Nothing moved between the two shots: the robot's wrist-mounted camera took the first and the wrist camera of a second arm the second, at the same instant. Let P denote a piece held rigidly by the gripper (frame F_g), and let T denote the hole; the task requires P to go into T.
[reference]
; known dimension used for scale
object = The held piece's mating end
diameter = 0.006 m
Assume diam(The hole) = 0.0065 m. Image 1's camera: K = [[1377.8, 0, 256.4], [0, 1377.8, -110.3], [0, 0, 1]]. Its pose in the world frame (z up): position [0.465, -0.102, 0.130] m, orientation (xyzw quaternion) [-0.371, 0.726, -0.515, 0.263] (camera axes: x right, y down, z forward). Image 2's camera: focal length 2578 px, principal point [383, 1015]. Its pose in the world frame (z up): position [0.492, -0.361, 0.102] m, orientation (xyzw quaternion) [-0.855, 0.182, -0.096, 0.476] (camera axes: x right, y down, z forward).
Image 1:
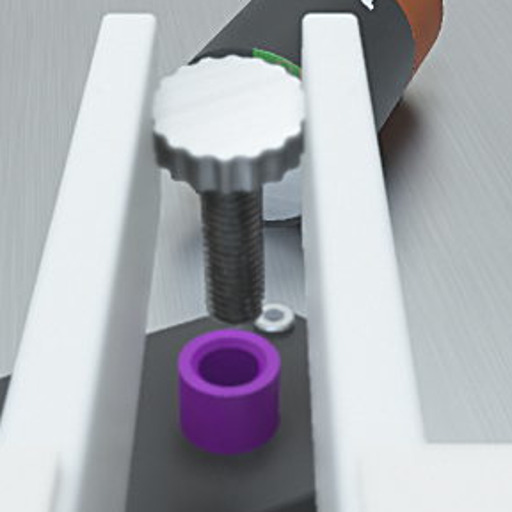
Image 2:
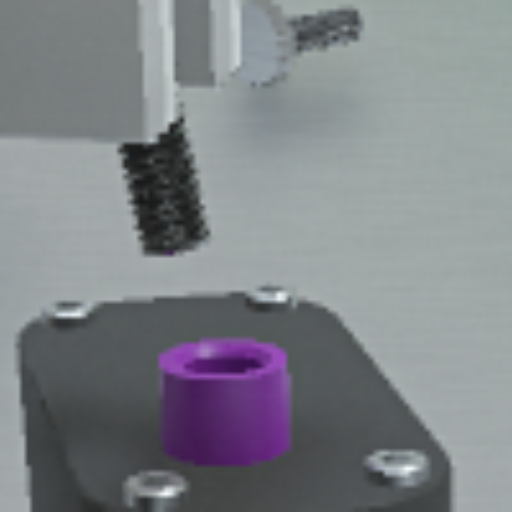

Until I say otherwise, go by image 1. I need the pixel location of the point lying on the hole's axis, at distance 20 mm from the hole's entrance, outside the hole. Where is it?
[227, 191]
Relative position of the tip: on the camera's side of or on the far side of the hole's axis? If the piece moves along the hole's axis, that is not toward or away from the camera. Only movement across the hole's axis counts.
camera's side
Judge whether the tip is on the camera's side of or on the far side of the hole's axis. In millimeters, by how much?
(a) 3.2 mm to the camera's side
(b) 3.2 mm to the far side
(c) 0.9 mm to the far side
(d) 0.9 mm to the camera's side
a
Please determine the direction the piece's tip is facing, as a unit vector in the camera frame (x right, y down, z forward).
[0.02, 0.87, 0.50]
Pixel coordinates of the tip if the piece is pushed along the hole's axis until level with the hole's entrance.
[235, 382]
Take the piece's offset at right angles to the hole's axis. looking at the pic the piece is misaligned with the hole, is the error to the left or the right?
to the right
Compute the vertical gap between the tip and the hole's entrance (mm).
9.0
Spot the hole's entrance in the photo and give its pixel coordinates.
[229, 361]
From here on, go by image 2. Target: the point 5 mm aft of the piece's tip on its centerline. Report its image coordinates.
[162, 182]
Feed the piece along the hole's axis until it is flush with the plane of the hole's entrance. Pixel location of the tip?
[182, 360]
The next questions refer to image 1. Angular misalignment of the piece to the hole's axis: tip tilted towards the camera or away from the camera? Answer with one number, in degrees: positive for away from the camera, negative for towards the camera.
11
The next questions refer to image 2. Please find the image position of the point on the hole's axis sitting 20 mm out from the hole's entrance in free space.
[211, 101]
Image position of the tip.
[176, 246]
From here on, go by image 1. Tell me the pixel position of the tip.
[235, 306]
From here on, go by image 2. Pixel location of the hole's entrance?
[222, 359]
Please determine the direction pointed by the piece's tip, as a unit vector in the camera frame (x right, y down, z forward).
[0.19, 0.86, 0.47]
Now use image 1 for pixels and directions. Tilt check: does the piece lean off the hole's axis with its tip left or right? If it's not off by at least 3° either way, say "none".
none
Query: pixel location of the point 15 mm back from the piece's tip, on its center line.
[231, 190]
